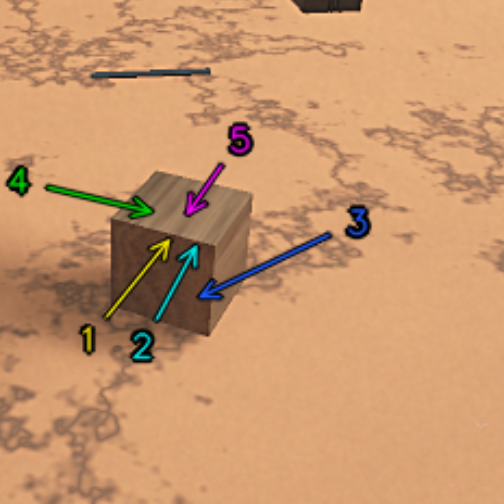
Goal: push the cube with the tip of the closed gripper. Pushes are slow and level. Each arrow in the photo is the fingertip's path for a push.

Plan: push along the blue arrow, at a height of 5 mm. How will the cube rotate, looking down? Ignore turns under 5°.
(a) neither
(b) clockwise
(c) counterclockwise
b
